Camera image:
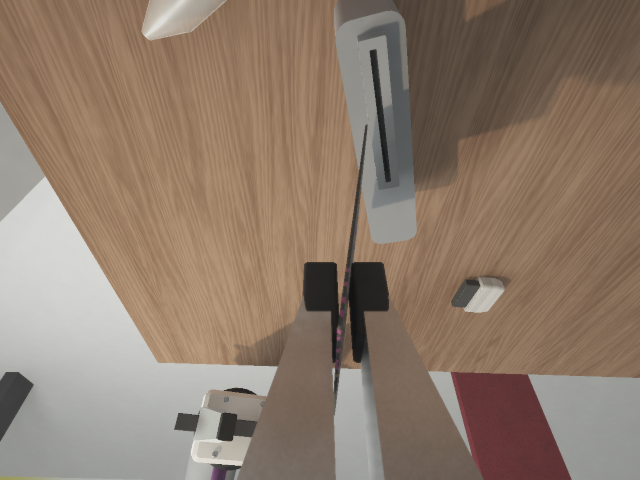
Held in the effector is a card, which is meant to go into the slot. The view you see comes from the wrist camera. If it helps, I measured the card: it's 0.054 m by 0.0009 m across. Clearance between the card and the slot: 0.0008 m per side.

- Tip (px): (360, 183)
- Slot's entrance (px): (381, 124)
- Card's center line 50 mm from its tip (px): (349, 273)
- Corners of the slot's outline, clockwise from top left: (369, 50), (376, 48), (391, 181), (385, 182)
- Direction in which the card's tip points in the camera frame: [0.16, -0.71, 0.69]
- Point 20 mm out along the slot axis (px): (388, 151)
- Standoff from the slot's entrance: 5.7 mm
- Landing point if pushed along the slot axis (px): (359, 175)
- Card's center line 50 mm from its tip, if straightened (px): (371, 273)

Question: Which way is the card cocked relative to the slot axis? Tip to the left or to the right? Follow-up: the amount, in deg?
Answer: Right, 8°

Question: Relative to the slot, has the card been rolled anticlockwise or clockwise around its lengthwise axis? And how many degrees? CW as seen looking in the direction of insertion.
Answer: Clockwise, 13°

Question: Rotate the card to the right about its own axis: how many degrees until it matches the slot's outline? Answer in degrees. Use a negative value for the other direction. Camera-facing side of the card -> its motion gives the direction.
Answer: -13

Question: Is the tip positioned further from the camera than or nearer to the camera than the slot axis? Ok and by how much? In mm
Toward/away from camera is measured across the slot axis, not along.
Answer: Further, 21.3 mm

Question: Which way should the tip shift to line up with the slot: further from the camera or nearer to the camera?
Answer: Nearer
